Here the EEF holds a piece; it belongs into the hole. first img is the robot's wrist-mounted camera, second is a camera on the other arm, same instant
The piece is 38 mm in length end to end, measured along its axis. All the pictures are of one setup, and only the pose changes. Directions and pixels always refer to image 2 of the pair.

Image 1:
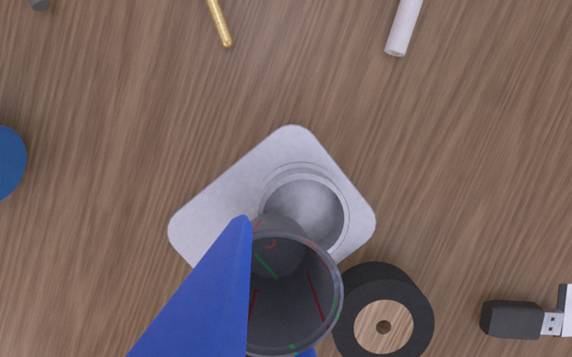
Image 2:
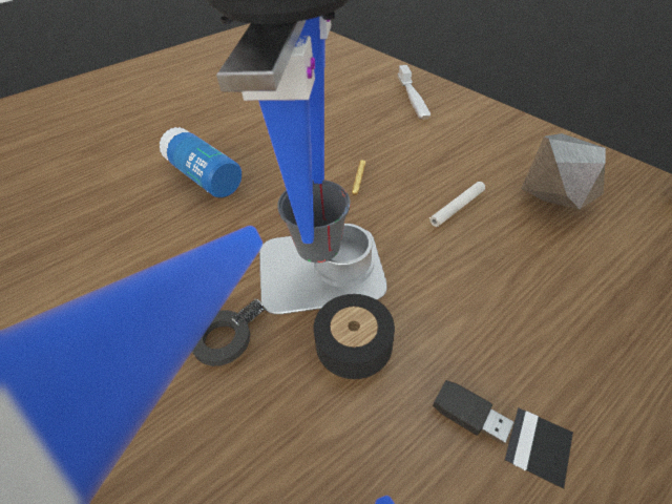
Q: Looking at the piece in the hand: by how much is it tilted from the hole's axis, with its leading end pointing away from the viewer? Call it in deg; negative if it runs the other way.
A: 2
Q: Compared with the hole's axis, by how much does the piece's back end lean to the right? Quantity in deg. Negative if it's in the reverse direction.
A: 0
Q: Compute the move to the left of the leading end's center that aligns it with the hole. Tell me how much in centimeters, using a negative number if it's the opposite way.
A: -1.65
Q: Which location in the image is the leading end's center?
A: (318, 246)
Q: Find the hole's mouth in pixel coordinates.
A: (343, 242)
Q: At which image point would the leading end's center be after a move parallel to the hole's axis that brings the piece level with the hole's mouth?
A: (318, 246)

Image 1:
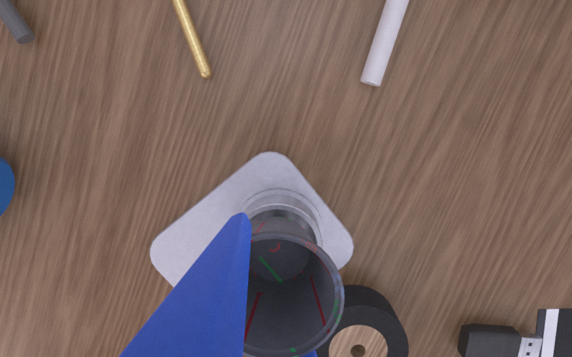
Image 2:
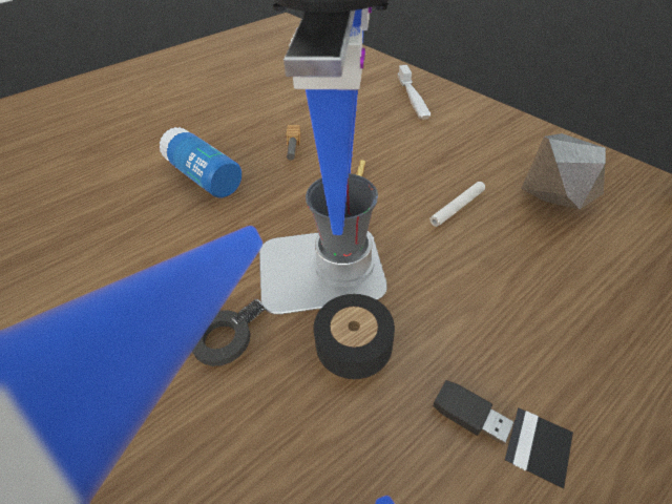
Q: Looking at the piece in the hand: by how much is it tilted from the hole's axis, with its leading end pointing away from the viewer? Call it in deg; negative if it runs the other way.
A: 0
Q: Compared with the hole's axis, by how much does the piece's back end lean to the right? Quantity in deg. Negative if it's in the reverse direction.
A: 0
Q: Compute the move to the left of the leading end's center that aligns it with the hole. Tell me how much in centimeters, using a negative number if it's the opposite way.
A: 0.00
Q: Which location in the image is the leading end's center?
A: (343, 240)
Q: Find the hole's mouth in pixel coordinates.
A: (343, 242)
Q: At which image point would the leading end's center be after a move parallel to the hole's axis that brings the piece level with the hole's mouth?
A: (343, 242)

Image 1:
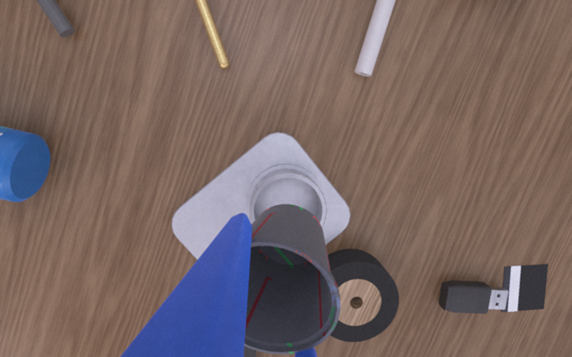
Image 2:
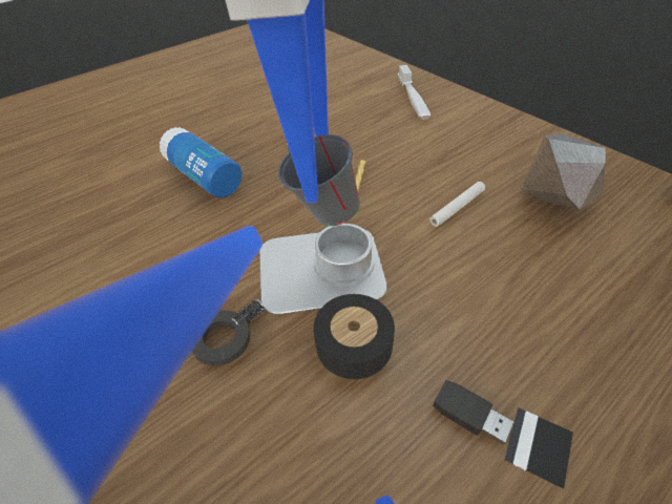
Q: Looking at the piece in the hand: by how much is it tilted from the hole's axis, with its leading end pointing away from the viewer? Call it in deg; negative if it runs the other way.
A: 4
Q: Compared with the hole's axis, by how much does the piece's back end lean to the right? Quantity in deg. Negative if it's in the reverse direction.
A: -17
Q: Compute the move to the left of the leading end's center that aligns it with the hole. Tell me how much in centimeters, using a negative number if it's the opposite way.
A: -0.29
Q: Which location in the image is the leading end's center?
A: (337, 207)
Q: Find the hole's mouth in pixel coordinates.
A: (343, 242)
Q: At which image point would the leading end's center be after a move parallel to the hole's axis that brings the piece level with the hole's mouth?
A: (338, 243)

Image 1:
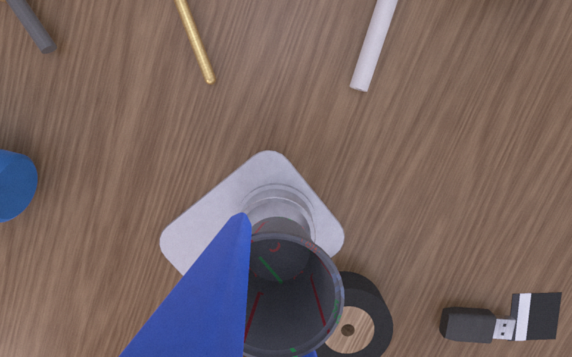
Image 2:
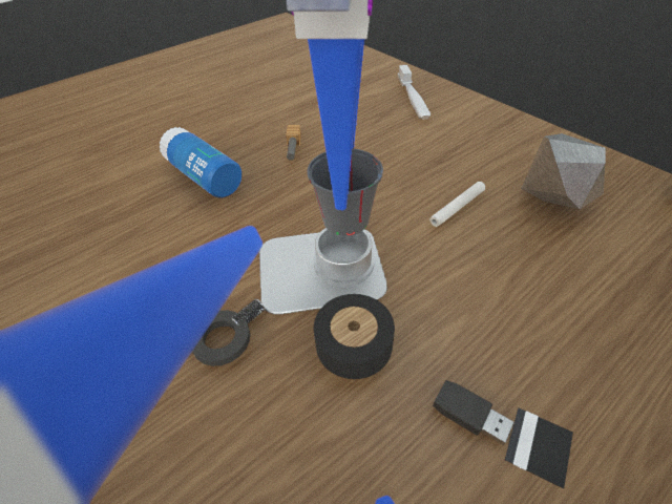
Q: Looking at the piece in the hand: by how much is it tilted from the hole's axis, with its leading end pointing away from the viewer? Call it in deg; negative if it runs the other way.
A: 0
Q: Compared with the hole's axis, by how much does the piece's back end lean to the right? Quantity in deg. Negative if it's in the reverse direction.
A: 0
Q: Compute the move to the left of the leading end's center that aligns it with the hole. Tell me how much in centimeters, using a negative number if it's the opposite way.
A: 0.22
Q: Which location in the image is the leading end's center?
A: (346, 219)
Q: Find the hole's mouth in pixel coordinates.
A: (343, 242)
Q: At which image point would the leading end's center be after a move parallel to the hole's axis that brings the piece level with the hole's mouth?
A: (346, 241)

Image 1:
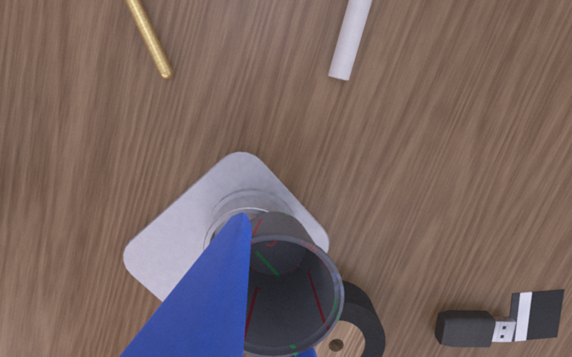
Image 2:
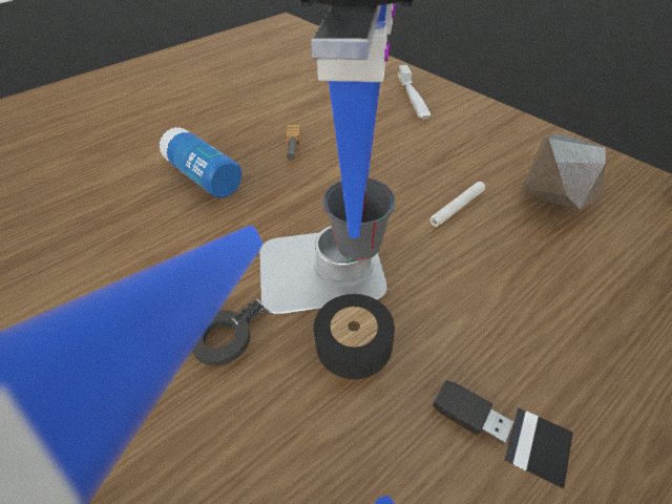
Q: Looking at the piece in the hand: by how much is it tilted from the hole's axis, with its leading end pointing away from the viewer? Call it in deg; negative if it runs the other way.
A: 0
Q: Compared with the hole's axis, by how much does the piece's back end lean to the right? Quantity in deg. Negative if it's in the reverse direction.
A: 0
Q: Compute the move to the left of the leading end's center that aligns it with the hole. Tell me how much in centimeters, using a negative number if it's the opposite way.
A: 1.01
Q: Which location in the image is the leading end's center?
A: (358, 244)
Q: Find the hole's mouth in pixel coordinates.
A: (343, 242)
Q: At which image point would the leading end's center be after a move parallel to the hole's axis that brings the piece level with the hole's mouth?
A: (358, 245)
